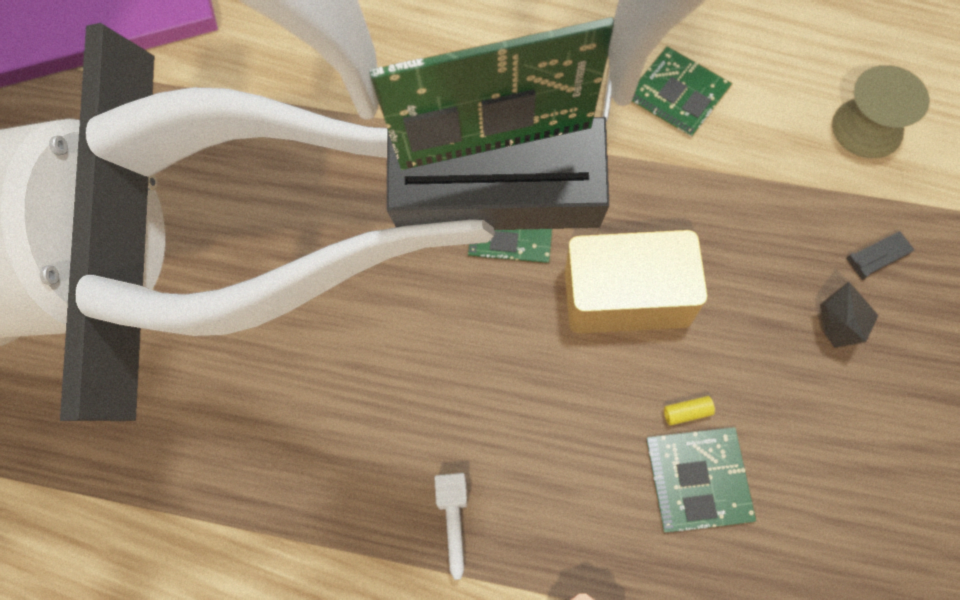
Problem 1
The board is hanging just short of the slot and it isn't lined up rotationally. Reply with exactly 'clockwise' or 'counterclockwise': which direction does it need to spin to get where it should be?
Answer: clockwise
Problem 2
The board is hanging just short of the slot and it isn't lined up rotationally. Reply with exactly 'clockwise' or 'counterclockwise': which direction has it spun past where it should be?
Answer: counterclockwise
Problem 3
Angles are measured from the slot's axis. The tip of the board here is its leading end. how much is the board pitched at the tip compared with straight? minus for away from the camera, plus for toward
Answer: +4°
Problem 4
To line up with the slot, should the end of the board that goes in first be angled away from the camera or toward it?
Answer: away
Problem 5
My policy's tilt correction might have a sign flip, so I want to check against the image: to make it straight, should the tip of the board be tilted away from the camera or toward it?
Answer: The tip should be tilted away from the camera.
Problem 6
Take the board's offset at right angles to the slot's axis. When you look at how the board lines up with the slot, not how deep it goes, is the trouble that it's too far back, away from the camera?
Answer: Yes
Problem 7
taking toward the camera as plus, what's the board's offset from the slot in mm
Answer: -3.3 mm
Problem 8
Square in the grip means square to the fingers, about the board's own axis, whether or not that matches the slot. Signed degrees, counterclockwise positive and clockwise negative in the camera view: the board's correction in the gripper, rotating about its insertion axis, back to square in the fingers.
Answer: -10°
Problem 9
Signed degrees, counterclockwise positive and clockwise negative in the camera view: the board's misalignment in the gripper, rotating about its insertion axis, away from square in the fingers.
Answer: 10°
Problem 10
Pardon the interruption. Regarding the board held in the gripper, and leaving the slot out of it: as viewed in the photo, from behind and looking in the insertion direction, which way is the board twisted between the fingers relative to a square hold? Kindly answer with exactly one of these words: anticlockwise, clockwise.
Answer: anticlockwise
